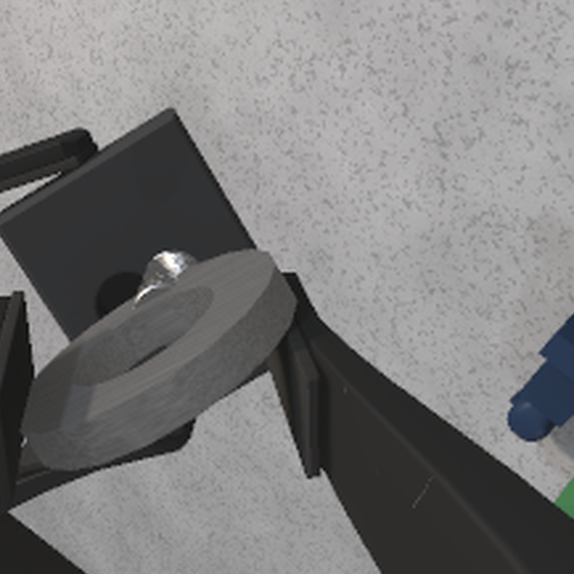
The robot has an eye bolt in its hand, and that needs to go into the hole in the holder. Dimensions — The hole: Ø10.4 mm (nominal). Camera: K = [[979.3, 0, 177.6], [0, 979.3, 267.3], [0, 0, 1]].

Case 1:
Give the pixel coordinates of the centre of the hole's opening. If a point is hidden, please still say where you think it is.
[127, 303]
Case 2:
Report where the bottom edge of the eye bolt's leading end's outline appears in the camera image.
[175, 306]
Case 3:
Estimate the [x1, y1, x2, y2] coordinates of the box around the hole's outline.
[96, 273, 158, 333]
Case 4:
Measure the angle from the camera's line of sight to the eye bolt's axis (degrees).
21°
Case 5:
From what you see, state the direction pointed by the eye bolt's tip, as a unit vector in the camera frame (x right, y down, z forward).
[0.09, -0.33, 0.94]
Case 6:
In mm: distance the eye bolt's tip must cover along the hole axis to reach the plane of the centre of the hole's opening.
Can't tell exactly when looking along the axis: probably 0 to 18 mm. A side view would settle it.
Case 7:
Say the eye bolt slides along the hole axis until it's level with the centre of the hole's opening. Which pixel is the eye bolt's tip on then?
[173, 271]
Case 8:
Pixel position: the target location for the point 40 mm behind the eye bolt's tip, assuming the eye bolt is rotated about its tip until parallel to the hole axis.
[191, 348]
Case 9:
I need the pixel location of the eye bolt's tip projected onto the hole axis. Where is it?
[127, 311]
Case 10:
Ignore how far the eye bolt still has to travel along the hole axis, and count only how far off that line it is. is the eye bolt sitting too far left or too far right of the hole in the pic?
too far right
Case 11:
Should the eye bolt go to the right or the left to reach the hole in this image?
The left
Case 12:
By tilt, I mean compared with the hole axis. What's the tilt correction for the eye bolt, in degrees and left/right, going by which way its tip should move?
8° left
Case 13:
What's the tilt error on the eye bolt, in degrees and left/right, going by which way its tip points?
8° right
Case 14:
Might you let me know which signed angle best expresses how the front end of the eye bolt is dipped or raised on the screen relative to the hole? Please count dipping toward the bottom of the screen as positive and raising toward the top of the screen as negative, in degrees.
-8°
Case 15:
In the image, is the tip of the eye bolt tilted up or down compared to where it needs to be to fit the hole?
up
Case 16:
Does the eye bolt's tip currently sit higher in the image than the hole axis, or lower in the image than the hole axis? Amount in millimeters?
higher, 5.3 mm
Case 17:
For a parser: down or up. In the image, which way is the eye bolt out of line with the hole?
up
